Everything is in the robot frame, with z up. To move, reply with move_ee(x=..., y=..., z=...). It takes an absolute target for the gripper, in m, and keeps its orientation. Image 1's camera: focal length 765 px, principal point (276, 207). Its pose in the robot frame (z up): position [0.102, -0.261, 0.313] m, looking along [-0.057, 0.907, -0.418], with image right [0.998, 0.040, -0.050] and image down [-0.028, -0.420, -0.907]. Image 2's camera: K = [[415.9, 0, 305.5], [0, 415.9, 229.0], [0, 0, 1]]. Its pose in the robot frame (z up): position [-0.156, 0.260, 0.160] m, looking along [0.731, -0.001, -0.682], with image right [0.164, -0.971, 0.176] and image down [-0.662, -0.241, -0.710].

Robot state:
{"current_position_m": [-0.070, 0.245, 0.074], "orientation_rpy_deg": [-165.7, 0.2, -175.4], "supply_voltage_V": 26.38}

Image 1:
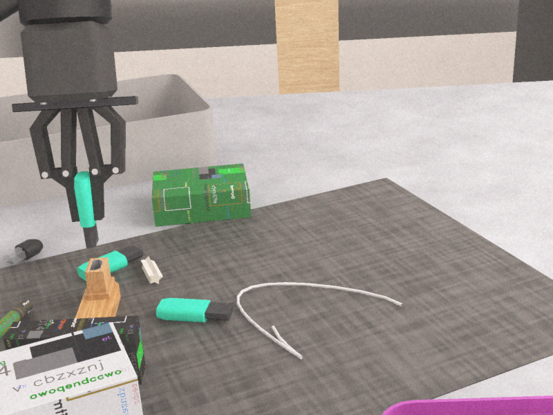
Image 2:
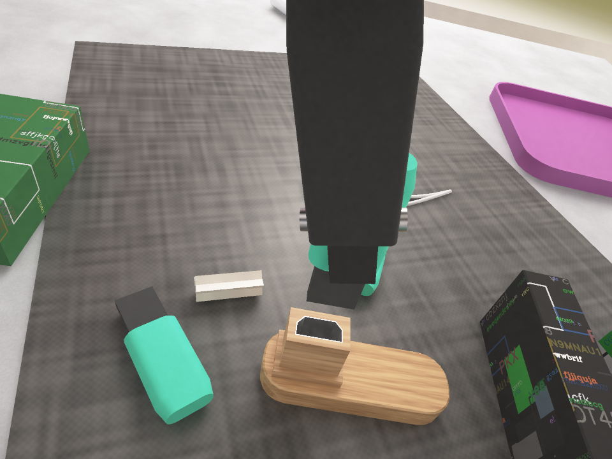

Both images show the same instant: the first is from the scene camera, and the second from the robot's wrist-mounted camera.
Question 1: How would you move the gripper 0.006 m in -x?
move_ee(x=-0.076, y=0.245, z=0.074)
